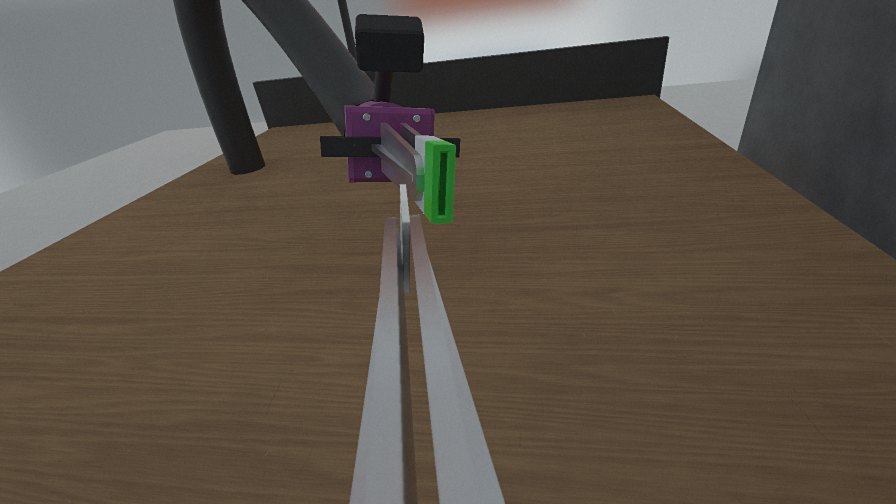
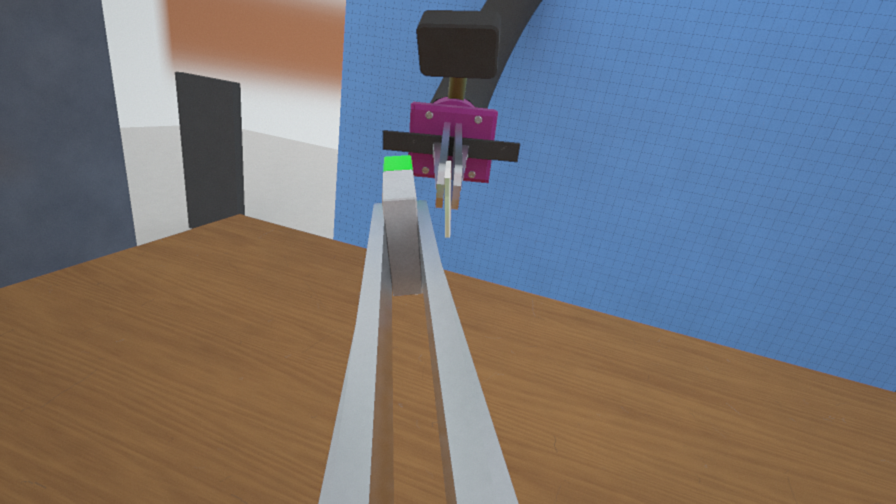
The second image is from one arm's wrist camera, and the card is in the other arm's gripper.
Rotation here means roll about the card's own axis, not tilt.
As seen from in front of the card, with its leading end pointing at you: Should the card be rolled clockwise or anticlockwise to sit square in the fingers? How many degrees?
Clockwise, 5.3°

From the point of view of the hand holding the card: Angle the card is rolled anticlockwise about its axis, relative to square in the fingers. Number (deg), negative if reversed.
-5.3

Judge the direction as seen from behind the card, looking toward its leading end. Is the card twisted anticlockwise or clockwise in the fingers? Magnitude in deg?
Clockwise, 5.3°

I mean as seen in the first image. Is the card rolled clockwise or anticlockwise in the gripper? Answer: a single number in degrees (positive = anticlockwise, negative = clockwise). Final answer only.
-5.3
